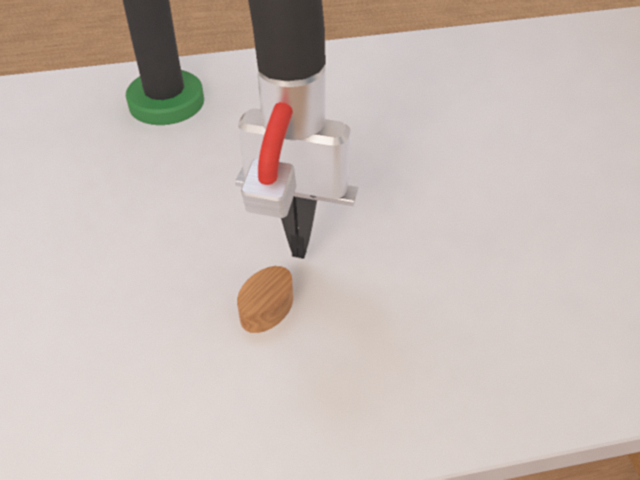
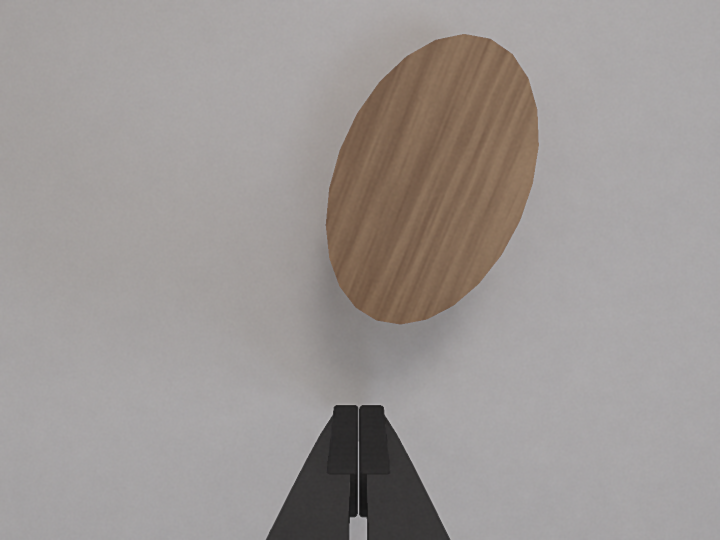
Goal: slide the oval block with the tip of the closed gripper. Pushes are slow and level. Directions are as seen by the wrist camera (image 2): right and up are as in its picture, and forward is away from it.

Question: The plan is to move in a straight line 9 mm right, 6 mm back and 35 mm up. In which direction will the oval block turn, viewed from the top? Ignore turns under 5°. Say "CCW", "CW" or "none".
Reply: none
